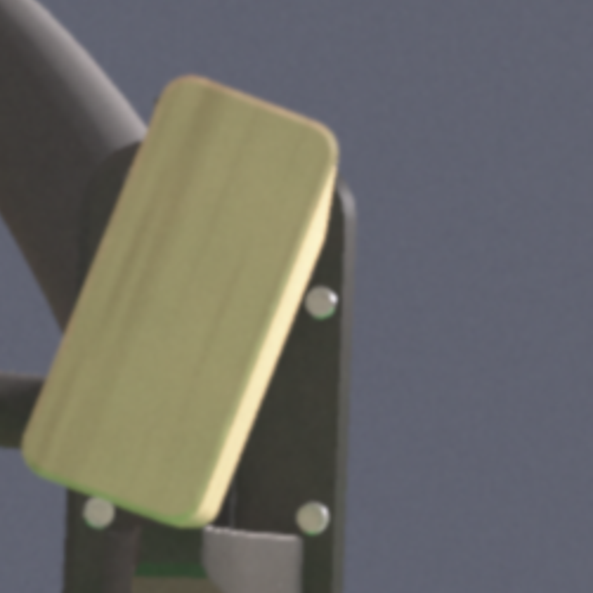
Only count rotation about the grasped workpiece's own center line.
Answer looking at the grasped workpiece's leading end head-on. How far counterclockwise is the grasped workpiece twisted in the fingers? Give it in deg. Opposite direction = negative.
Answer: -19
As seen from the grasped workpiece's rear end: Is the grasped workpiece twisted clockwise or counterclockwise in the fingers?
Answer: counterclockwise
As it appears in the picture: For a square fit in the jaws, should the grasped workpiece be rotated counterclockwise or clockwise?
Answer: counterclockwise
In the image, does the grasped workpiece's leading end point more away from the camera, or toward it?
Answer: toward
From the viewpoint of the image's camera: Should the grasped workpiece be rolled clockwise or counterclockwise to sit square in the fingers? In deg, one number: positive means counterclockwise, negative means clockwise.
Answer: 19
